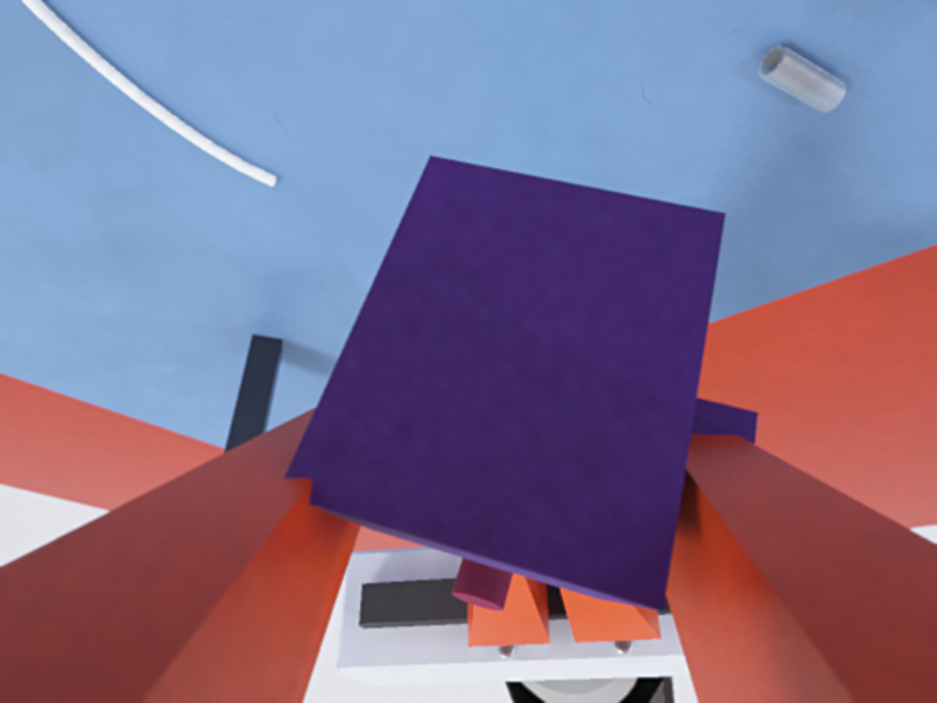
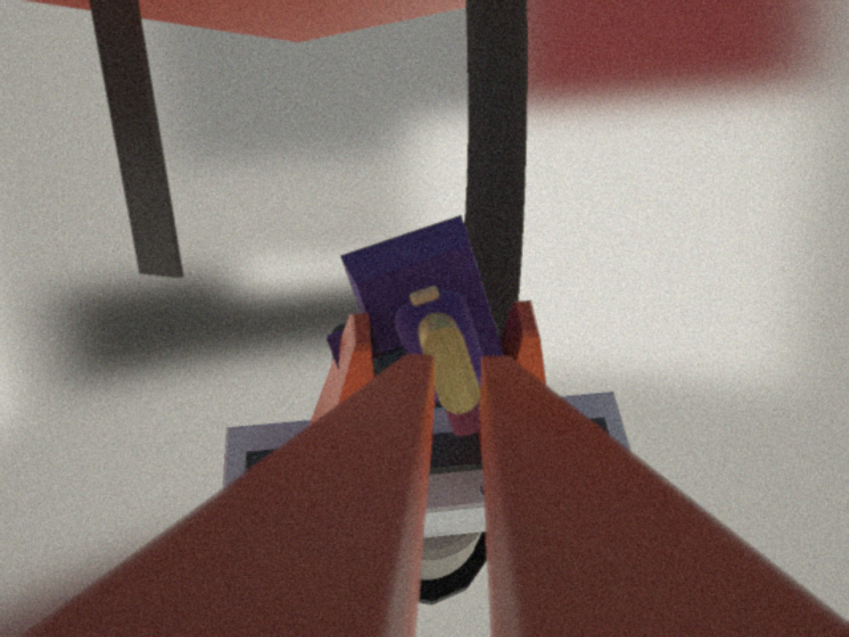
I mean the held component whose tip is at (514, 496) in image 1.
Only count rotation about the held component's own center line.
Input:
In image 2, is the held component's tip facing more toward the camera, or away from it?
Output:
toward
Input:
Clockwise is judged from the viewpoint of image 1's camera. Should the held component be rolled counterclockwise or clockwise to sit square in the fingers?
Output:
counterclockwise
